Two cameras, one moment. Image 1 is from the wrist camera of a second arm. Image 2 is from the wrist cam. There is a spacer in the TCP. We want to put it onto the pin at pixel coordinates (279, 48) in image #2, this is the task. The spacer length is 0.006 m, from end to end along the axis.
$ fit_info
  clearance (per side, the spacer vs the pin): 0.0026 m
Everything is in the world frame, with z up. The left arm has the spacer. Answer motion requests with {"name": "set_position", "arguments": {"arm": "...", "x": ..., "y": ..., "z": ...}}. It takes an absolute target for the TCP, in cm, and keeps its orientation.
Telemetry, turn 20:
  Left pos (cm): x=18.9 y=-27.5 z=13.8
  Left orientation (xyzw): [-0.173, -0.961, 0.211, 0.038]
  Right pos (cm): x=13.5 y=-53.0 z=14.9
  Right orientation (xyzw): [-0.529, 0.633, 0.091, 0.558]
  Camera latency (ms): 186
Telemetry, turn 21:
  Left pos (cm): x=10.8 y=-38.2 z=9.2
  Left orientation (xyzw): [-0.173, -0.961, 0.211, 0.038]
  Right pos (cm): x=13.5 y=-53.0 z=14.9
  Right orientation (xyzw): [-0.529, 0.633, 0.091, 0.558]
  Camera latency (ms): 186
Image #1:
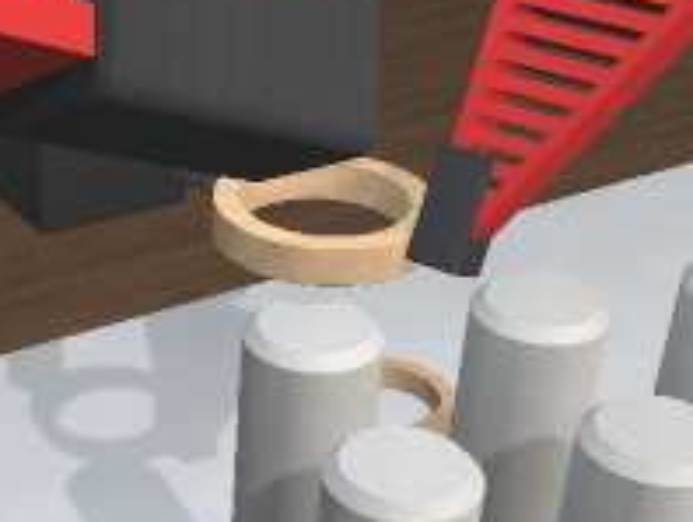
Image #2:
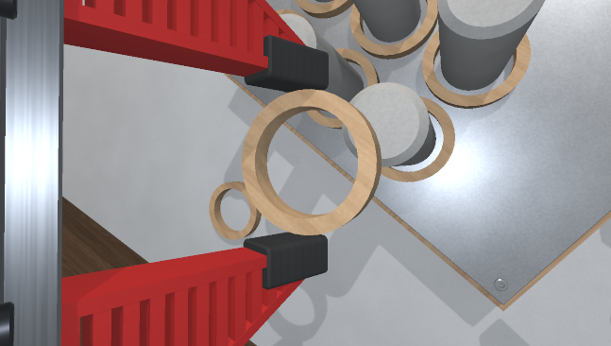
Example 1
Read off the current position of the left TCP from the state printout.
x=10.8 y=-38.2 z=9.2
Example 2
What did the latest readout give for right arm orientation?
[-0.529, 0.633, 0.091, 0.558]
